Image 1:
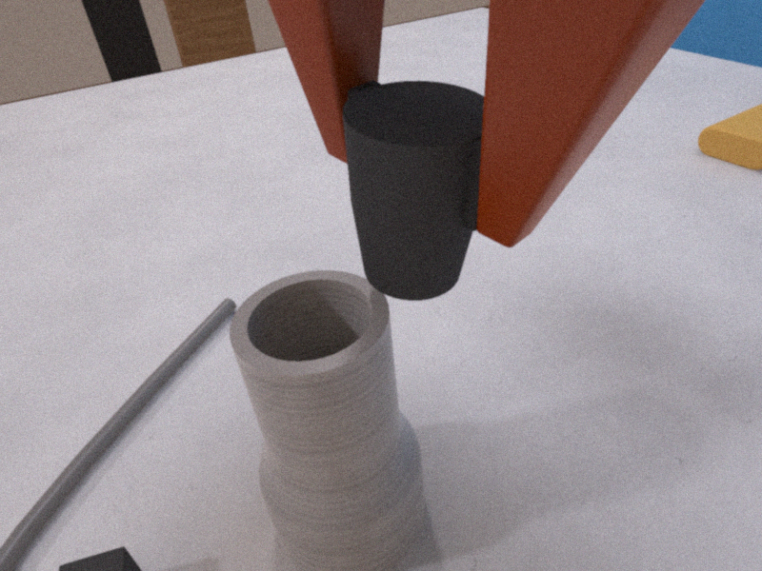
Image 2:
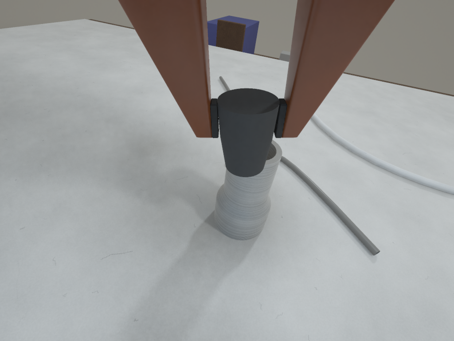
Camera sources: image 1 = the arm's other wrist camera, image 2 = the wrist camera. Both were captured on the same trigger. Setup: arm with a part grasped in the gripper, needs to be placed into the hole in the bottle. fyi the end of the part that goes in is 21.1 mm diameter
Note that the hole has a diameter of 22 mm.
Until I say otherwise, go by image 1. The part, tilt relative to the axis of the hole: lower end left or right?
left

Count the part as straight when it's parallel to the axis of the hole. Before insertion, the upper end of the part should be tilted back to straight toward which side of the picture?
Left

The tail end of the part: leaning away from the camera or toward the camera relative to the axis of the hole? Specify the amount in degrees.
toward, 5 deg

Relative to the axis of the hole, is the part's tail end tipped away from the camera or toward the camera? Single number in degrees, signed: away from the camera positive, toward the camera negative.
-5

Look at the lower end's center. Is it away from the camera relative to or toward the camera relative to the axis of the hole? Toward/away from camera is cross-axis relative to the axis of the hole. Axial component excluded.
away

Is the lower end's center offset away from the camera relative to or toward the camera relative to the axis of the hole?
away

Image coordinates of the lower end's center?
(412, 267)

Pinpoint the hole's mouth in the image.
(309, 316)

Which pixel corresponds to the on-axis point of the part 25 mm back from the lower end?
(418, 140)

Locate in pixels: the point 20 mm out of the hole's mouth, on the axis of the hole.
(288, 217)

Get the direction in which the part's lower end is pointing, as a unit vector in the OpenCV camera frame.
[0.00, 0.75, 0.67]

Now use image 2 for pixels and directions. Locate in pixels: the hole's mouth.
(255, 147)

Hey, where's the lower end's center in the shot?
(244, 164)

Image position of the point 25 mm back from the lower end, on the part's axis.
(247, 112)

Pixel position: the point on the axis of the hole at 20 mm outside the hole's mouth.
(264, 112)

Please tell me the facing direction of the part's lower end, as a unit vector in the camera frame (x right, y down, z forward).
[0.00, 0.75, 0.67]

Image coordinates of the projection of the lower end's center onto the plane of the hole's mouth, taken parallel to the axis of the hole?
(243, 169)

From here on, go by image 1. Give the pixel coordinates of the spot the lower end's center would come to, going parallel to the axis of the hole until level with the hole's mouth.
(412, 282)

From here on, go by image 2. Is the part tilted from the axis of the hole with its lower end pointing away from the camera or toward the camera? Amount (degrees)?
away, 1 deg
